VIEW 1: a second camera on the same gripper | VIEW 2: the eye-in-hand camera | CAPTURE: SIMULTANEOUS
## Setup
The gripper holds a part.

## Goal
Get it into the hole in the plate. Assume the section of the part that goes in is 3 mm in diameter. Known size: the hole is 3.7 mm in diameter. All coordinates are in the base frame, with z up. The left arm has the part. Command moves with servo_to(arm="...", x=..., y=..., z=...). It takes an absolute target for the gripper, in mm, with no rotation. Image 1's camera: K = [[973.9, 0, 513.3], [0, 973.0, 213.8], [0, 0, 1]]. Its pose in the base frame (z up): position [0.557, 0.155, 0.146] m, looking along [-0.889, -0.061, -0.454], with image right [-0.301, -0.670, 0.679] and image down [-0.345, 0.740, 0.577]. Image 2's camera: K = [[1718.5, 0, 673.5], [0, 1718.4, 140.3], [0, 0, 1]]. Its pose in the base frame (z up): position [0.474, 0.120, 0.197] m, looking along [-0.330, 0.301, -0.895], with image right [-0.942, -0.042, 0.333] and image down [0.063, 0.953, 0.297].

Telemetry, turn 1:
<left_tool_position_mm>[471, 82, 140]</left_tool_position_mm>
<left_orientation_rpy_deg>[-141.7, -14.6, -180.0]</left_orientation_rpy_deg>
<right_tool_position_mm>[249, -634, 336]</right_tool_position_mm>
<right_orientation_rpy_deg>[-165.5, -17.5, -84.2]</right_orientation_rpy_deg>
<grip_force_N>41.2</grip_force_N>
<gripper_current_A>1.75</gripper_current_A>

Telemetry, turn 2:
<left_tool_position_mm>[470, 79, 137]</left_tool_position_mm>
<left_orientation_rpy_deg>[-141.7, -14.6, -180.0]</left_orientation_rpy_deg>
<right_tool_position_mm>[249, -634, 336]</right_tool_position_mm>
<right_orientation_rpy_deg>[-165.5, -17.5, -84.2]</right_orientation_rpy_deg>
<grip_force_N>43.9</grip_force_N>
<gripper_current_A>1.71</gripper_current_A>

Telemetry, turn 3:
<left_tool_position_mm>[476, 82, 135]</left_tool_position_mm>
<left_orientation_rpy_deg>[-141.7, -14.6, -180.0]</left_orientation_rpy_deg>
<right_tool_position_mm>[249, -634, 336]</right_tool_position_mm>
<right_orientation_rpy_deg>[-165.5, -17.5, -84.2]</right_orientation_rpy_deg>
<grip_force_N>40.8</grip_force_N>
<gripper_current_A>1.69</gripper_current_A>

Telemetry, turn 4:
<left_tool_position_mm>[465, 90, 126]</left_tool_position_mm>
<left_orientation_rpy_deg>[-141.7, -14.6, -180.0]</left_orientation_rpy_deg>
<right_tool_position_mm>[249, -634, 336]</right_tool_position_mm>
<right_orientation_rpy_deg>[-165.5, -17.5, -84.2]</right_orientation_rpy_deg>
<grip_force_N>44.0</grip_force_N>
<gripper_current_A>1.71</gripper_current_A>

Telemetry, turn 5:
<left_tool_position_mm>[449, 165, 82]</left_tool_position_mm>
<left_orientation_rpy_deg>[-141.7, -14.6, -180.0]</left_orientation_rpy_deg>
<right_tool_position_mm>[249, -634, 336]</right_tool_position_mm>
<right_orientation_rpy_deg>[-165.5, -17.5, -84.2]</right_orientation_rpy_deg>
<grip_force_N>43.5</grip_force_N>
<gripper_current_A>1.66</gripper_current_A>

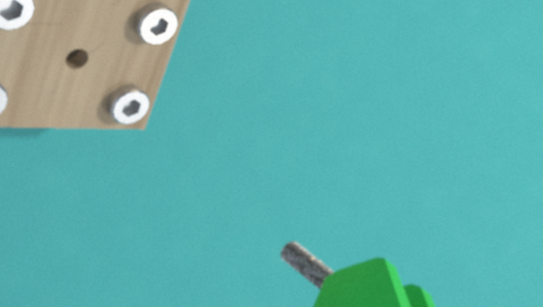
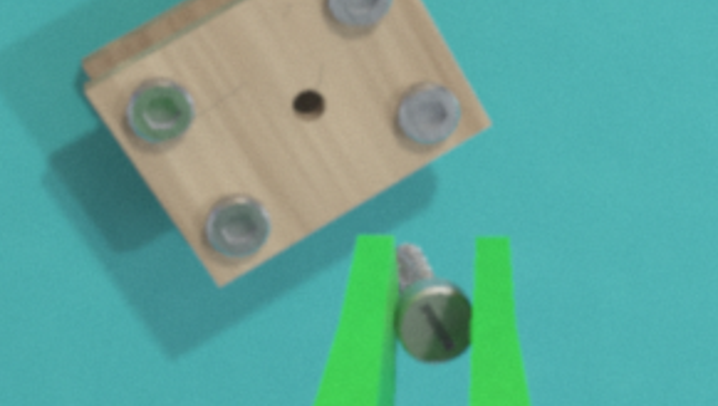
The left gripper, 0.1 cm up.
servo_to(arm="left", x=449, y=165, z=83)
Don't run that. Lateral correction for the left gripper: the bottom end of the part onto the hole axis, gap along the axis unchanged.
servo_to(arm="left", x=449, y=168, z=82)
